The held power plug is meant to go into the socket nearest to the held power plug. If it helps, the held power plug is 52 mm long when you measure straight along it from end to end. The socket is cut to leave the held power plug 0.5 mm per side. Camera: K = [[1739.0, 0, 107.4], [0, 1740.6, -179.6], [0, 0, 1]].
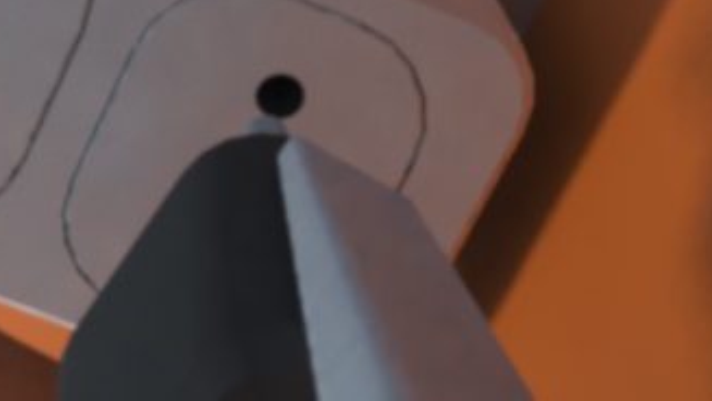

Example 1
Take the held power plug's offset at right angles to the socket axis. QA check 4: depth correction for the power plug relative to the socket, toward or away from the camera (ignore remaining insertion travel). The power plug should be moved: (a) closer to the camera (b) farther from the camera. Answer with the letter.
b
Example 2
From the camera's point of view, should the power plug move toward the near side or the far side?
Toward the far side.
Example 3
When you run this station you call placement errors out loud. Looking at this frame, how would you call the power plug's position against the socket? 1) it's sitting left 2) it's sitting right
1
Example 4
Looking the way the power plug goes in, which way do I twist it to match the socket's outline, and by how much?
Counterclockwise, 8°
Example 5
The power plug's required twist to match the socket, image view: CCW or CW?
CCW
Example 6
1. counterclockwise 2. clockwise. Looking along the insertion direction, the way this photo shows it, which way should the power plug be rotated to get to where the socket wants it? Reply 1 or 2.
1
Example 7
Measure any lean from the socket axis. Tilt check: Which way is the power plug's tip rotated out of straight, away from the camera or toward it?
The tip is rotated 2° away from the camera.
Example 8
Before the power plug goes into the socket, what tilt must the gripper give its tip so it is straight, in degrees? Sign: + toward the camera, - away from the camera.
+2°
